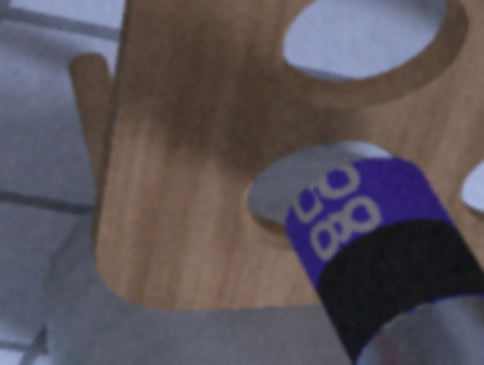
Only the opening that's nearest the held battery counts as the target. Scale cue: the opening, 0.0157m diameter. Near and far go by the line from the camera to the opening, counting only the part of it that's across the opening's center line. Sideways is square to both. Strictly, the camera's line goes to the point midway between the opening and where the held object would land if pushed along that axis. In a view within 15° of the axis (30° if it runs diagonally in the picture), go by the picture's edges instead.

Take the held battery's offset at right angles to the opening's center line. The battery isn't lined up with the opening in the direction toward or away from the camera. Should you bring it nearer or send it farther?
Farther

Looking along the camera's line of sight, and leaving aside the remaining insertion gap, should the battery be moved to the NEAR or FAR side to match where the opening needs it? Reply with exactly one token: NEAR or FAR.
FAR

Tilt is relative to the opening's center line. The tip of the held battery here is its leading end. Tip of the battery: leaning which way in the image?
Left

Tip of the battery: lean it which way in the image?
Right

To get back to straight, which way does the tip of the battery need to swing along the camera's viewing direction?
Away from the camera

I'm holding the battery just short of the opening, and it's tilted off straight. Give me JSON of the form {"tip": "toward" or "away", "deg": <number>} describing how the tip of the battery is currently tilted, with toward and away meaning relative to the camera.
{"tip": "toward", "deg": 3}

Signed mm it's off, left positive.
-2.3 mm

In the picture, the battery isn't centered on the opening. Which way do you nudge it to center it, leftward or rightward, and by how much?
Leftward, 2.3 mm

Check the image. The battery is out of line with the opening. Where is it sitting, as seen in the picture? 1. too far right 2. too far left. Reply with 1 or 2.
1
